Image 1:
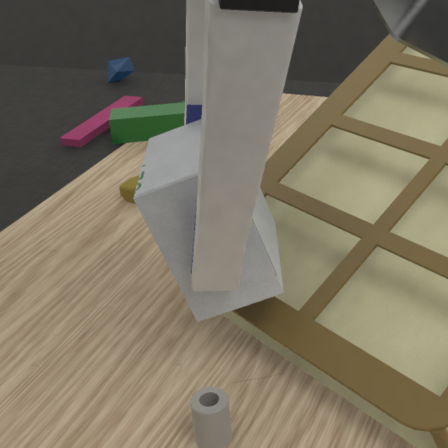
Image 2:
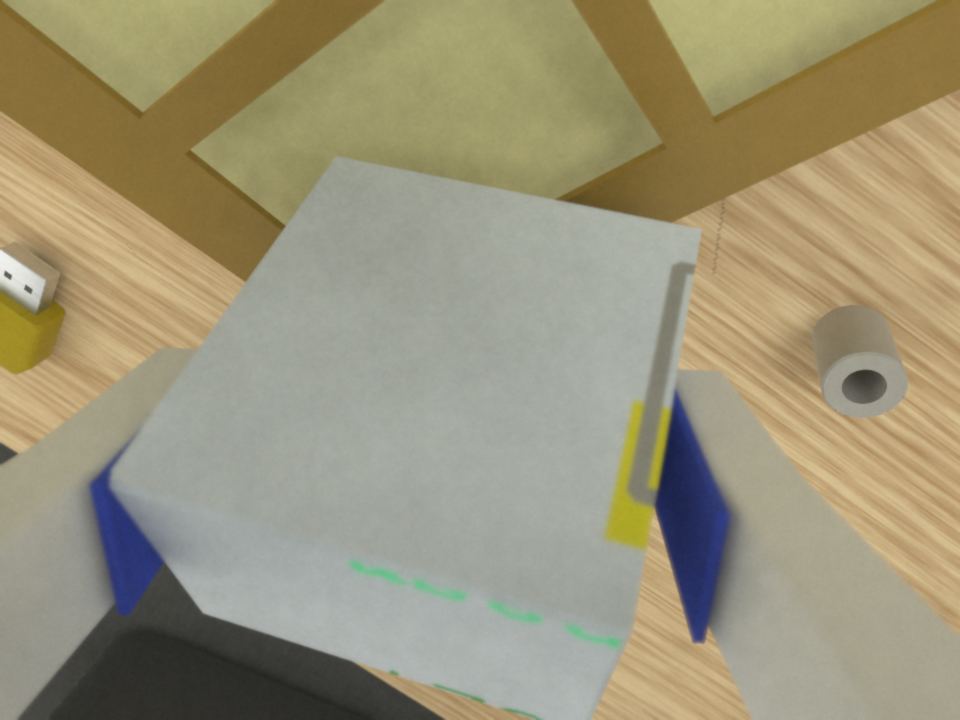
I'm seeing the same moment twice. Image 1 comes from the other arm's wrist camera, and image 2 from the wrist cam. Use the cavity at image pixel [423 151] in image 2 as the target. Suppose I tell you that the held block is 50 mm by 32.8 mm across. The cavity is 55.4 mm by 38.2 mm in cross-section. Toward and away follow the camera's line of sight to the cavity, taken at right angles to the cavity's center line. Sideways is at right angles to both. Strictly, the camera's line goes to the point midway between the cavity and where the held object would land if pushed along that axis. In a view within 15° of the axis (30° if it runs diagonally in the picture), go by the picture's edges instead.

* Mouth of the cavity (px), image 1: [280, 246]
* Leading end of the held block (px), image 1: [239, 270]
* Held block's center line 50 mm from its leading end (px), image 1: [188, 159]
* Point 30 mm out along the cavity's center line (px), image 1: [252, 197]
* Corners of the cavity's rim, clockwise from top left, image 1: [266, 192], [362, 237], [298, 310], [206, 255]
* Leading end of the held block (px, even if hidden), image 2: [507, 277]
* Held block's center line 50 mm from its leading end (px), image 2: [384, 586]
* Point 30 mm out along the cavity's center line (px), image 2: [407, 317]
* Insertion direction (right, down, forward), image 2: [0.01, -0.80, 0.60]
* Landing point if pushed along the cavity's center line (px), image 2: [507, 236]
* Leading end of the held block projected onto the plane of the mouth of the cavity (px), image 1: [248, 283]
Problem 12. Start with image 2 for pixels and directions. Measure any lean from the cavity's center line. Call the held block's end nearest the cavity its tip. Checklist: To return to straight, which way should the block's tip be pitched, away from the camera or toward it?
The tip should be pitched 2° toward the camera.
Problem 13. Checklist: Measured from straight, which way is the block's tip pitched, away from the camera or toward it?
The tip is pitched 2° away from the camera.
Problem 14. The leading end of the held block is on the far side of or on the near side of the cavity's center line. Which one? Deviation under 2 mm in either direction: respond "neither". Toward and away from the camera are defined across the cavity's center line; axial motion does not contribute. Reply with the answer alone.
Far side
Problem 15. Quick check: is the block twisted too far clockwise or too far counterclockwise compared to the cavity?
clockwise
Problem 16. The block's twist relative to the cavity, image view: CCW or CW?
CW
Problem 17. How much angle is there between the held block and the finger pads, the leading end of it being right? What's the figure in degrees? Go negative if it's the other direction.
14
